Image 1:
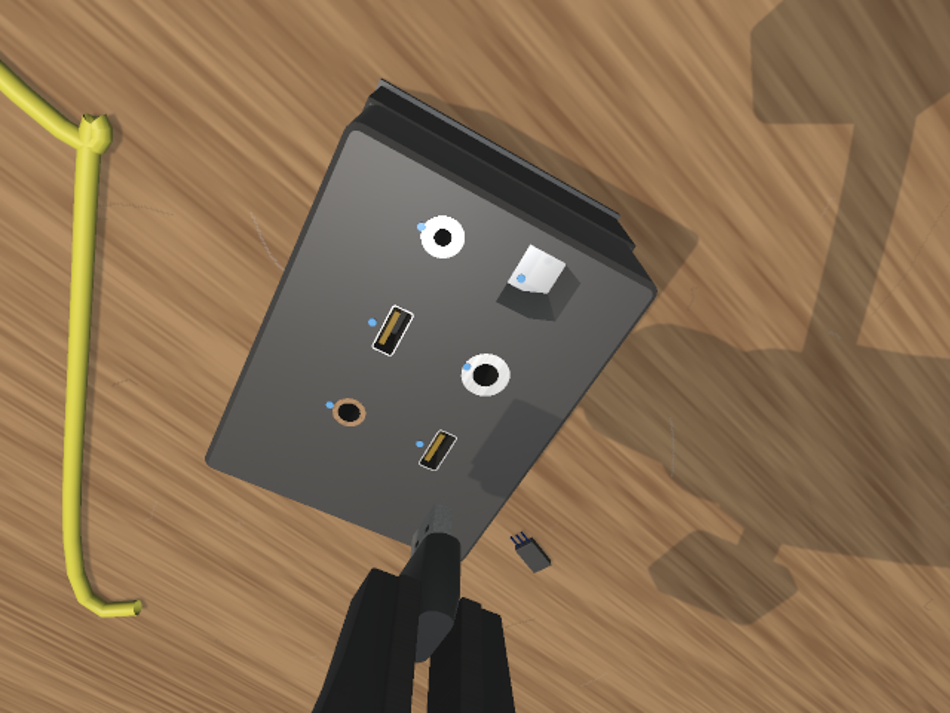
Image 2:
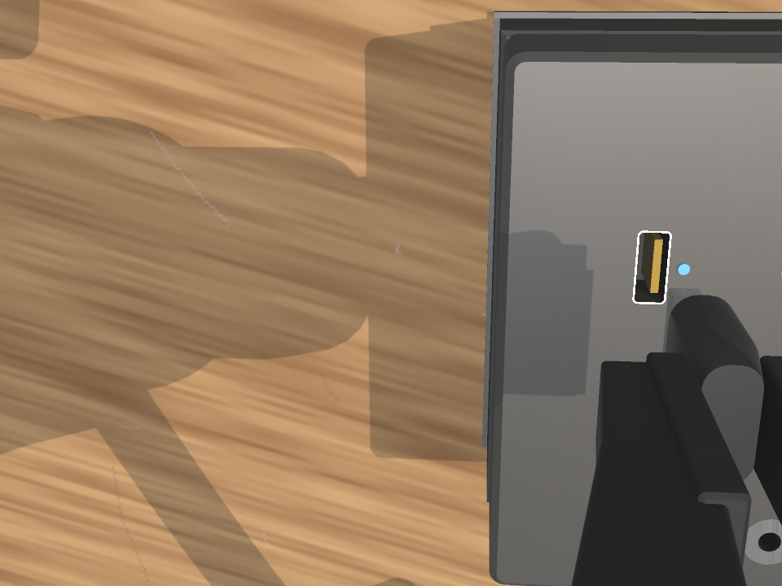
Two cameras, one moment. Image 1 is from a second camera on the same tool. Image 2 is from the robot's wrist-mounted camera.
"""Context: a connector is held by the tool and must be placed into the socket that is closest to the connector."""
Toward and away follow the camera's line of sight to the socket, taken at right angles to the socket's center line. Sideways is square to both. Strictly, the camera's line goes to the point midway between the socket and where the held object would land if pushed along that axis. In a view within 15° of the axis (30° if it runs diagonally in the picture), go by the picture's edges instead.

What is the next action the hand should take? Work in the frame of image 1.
It's lined up and straight, so slide it straight in.
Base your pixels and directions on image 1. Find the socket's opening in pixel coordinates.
[437, 450]
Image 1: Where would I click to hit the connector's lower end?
[432, 522]
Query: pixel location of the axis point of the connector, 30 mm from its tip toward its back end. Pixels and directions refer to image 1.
[424, 631]
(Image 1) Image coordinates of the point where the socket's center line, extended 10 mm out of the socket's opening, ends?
[435, 474]
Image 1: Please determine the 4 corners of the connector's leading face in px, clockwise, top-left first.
[435, 501], [452, 508], [429, 543], [412, 536]
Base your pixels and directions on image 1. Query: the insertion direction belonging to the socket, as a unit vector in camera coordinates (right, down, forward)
[0.00, -0.48, 0.88]
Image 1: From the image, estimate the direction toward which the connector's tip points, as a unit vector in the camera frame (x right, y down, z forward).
[0.00, -0.48, 0.88]
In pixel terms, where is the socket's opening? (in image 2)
[651, 267]
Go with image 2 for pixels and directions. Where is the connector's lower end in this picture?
[680, 326]
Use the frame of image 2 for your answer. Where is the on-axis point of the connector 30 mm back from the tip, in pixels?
[725, 421]
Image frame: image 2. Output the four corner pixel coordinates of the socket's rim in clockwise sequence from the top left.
[639, 232], [670, 233], [663, 302], [634, 301]
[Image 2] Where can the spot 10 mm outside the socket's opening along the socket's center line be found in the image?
[661, 287]
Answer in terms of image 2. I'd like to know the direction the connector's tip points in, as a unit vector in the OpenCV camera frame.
[0.09, -0.33, 0.94]
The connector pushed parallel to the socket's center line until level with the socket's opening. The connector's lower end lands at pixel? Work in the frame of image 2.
[651, 266]
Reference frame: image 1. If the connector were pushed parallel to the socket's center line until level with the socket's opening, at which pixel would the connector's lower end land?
[437, 451]
